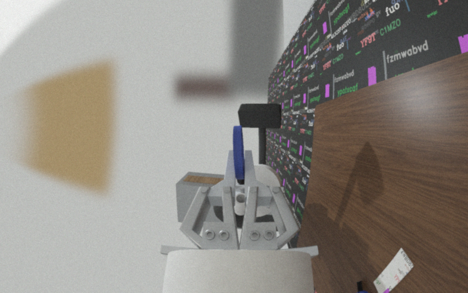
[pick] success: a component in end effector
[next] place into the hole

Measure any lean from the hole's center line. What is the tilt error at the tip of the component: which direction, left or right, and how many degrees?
Right, 5°
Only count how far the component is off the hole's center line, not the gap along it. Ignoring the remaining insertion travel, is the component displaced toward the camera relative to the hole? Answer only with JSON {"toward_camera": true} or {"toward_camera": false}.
{"toward_camera": false}
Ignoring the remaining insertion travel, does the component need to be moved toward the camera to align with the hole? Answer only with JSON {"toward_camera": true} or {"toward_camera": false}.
{"toward_camera": true}
